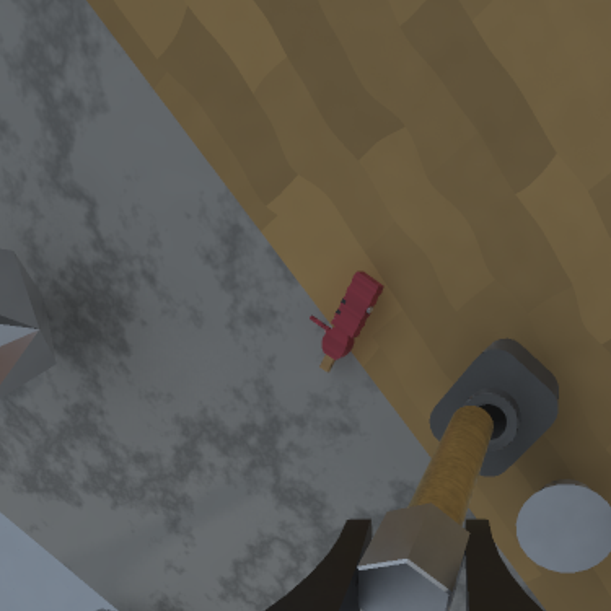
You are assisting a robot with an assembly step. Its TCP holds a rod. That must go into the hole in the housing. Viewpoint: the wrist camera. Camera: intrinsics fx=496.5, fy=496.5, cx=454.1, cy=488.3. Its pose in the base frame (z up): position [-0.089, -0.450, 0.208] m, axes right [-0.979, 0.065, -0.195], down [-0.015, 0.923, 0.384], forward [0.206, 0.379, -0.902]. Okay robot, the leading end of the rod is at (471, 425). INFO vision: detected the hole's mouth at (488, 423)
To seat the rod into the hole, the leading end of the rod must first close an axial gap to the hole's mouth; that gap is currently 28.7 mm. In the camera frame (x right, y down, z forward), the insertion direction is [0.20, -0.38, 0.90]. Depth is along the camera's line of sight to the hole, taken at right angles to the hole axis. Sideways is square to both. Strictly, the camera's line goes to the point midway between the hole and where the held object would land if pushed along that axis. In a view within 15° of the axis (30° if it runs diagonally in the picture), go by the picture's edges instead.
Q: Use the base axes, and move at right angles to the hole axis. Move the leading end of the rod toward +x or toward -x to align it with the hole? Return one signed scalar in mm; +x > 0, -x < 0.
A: -0.5

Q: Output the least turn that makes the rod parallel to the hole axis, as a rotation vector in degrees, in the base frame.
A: [10, -2, 0]

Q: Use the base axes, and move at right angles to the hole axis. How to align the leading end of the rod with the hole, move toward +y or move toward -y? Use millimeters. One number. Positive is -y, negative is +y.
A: -7.1

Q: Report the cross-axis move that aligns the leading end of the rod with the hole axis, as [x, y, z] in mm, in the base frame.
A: [-0.5, 7.1, 0.0]

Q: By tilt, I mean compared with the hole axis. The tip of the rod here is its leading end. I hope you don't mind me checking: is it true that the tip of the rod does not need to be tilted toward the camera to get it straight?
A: Yes

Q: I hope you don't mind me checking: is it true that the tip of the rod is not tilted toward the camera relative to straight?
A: No

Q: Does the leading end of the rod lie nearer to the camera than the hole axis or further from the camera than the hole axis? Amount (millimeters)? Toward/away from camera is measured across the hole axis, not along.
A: Nearer, 5.9 mm

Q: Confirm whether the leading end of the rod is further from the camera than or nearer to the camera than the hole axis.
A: Nearer

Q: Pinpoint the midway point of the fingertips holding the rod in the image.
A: (418, 525)

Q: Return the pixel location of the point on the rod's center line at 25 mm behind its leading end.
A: (453, 469)

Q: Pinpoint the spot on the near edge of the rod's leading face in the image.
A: (481, 408)

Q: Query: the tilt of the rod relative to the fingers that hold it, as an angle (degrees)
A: 12 deg

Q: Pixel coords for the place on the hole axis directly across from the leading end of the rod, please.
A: (474, 449)

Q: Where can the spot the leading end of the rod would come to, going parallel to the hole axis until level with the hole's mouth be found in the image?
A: (485, 402)
